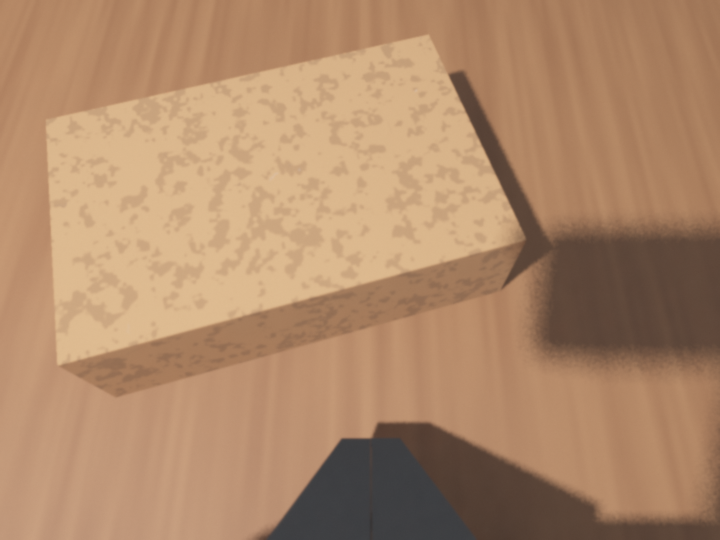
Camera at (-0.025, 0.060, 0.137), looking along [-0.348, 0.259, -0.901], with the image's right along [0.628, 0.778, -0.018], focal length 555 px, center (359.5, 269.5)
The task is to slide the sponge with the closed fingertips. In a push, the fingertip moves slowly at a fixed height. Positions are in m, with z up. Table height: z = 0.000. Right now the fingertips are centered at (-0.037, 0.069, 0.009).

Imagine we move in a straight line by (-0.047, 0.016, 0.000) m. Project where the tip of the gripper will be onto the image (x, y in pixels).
(302, 271)

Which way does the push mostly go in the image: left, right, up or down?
up

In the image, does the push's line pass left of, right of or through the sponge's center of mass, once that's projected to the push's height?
Through it

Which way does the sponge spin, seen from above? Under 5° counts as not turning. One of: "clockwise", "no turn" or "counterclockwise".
no turn

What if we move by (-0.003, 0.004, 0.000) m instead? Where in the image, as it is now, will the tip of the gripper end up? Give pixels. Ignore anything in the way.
(375, 442)
